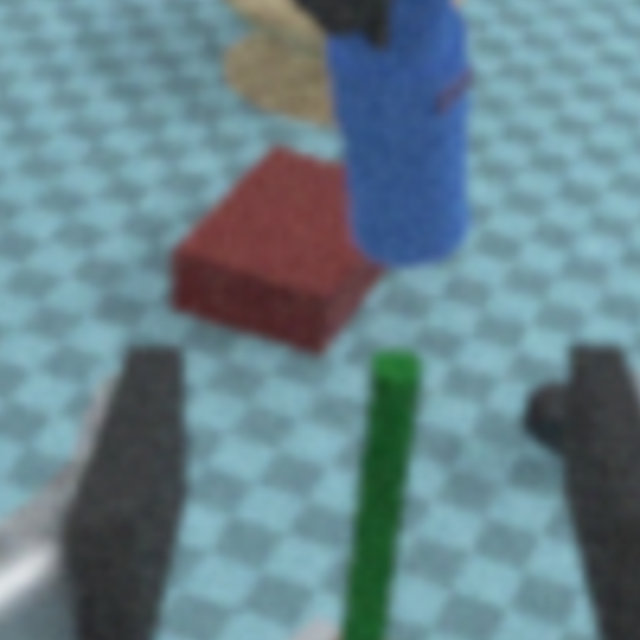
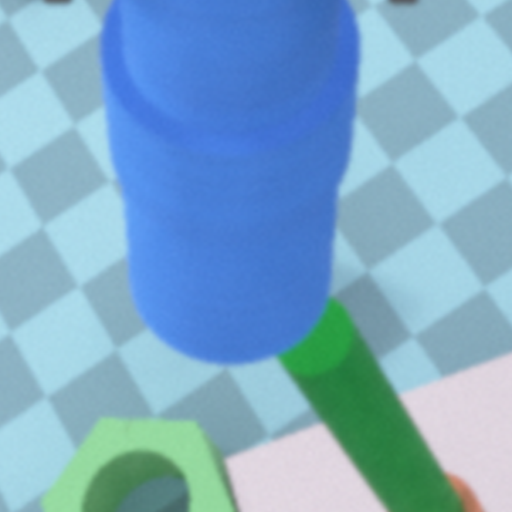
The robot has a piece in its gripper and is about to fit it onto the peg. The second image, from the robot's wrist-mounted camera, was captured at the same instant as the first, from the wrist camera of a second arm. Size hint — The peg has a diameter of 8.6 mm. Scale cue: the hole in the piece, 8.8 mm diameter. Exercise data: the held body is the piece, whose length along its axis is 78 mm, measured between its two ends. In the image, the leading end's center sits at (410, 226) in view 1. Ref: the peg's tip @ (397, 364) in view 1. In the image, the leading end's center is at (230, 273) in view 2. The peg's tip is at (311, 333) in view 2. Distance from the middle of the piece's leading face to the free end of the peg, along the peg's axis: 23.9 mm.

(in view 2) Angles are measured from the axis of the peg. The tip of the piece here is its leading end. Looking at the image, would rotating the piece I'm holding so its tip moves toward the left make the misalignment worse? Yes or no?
Yes
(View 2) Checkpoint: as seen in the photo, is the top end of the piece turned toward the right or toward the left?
right
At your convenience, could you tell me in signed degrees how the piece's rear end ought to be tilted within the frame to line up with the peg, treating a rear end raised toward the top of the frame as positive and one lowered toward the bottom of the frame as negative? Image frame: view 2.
-5°
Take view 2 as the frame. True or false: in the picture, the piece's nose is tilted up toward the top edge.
False
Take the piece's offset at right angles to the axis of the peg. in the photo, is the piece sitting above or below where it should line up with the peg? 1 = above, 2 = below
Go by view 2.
2
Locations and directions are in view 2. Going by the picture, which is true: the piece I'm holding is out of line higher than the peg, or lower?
lower
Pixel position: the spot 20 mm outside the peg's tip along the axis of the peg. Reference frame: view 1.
(410, 260)
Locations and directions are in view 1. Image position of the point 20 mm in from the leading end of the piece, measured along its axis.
(403, 130)
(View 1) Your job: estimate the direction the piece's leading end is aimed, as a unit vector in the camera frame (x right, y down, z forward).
[0.07, 0.69, 0.72]
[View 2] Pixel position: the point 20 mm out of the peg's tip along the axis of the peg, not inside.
(260, 257)
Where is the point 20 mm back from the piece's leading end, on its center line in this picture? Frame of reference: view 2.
(230, 162)
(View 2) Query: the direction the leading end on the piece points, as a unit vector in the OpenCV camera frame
[0.00, 0.61, 0.79]
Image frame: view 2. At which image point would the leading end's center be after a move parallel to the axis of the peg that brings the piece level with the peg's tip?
(293, 363)
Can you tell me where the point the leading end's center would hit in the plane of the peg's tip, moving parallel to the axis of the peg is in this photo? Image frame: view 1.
(394, 350)
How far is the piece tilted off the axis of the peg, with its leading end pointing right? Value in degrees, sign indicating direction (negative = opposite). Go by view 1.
+8
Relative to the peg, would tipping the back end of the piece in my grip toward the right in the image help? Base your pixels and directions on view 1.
Yes
